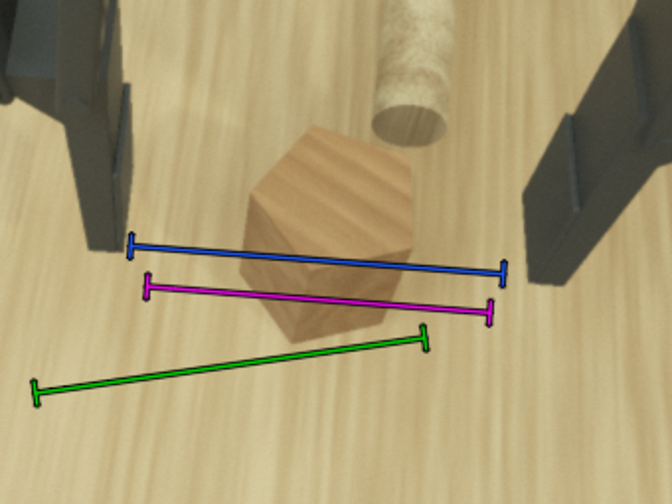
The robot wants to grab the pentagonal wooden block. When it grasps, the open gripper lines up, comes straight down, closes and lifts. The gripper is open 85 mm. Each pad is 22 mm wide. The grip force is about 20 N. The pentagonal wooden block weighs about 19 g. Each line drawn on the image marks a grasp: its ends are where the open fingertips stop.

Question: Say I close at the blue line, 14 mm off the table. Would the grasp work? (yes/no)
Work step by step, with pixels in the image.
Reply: Open fingertips: (130, 246) and (503, 274)
Way in: clear.
The fingers overlap it by 24 mm from their tips.
Width at the pads: 33 mm
Once gripped, the pads press on it head-on.
Weight: about 19 g
Center of mass: (327, 240), 3 mm horizontally from the middle of where it's gripped
The pads can hold that.
Answer: yes
